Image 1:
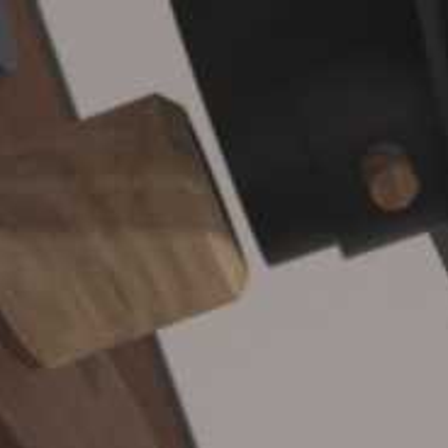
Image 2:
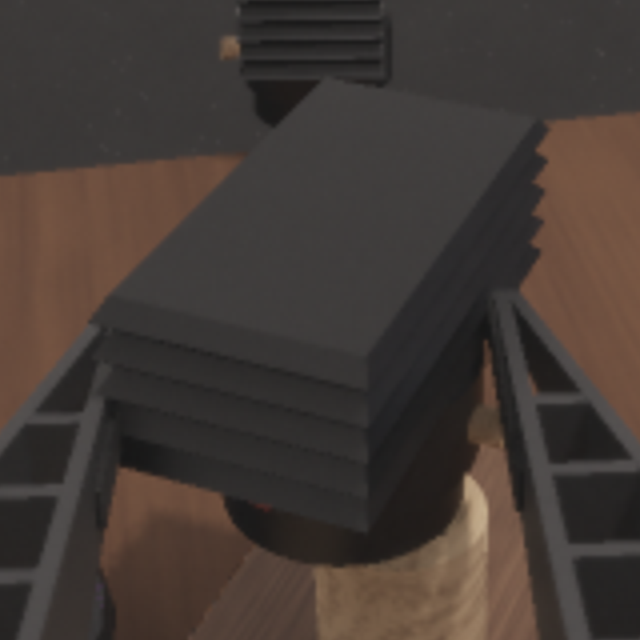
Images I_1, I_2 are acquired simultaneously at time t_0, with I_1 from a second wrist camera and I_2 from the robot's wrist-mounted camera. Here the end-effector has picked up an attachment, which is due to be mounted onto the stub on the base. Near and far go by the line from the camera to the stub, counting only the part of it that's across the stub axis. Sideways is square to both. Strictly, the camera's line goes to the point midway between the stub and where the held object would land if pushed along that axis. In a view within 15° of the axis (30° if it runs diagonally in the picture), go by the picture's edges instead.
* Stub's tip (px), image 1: [217, 193]
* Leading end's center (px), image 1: [219, 132]
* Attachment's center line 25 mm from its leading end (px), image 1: [444, 56]
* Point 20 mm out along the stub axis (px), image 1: [397, 127]
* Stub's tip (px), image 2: [399, 498]
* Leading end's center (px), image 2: [343, 486]
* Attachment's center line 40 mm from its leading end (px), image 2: [343, 201]
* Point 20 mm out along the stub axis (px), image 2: [396, 364]
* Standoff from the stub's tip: 2.4 mm
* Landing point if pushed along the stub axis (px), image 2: [344, 502]
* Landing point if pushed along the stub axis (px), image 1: [198, 140]
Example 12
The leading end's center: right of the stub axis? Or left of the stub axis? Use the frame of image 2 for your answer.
Left
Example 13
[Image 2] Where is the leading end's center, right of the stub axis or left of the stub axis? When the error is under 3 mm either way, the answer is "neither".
Left
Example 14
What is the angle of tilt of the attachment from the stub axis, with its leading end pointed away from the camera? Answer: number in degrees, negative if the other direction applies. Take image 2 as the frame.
0
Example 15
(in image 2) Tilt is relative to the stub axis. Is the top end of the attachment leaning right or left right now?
Right
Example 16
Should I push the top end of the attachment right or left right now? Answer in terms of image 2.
Left
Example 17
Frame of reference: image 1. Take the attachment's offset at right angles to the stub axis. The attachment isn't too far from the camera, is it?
Yes, it is.
